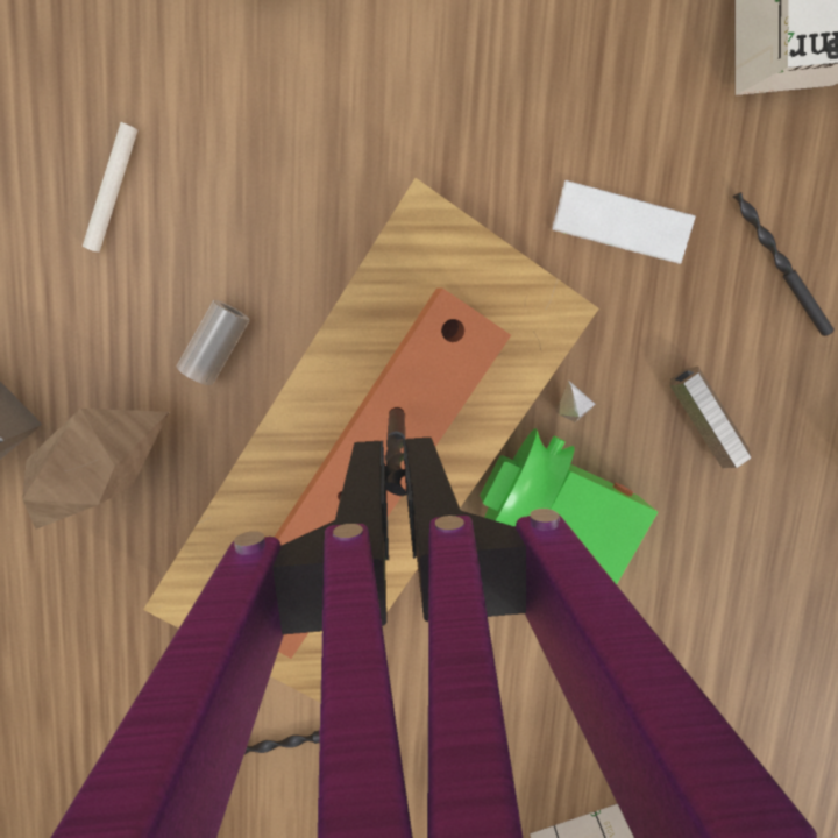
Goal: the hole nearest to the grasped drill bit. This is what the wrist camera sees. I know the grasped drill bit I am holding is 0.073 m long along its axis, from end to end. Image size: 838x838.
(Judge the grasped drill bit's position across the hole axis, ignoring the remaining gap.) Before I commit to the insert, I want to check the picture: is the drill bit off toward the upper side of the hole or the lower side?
It's off toward the upper side in the picture.
